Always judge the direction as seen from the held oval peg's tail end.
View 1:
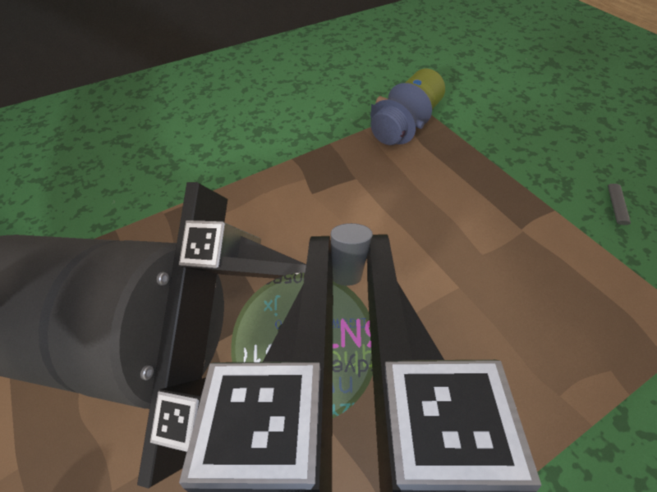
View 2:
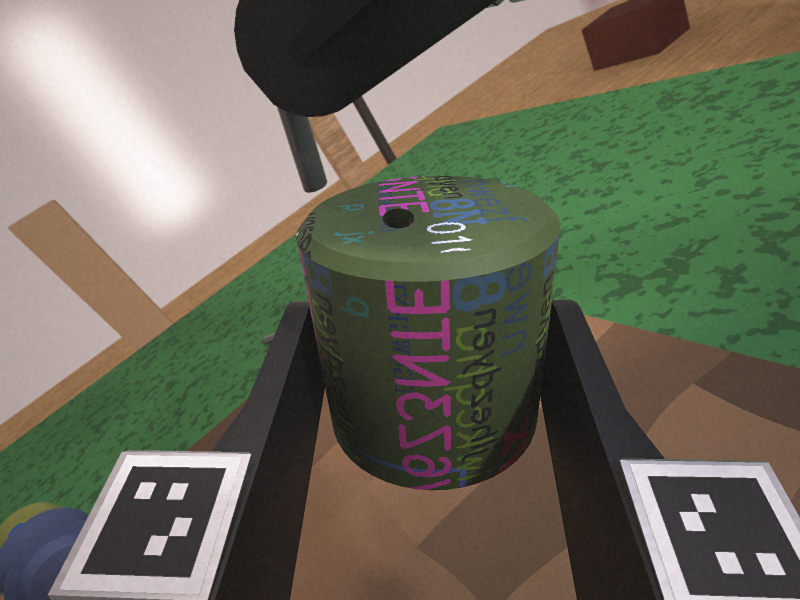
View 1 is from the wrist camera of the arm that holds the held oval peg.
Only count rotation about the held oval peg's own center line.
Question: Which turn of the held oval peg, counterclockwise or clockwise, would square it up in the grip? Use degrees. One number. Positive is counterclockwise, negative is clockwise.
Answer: 1.8
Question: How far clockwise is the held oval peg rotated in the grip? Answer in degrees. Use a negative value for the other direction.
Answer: 1.8
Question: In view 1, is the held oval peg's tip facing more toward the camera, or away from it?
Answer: Away
